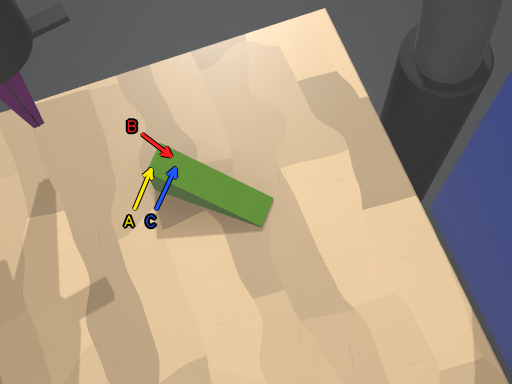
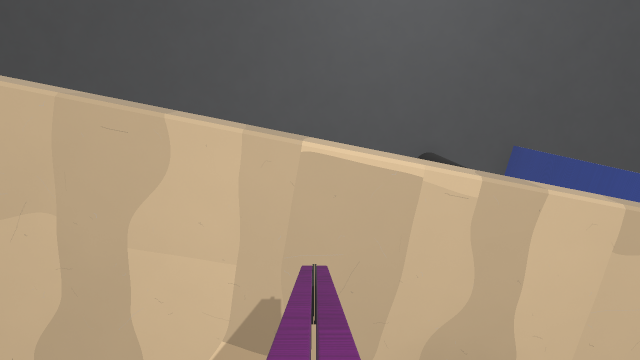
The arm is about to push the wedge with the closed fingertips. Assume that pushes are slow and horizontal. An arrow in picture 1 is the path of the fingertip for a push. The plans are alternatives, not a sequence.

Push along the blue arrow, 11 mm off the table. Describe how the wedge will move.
It slides, and turns clockwise by about 30° (seen from above).

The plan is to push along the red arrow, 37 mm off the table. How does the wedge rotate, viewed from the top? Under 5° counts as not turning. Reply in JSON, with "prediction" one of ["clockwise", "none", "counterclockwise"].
{"prediction": "none"}
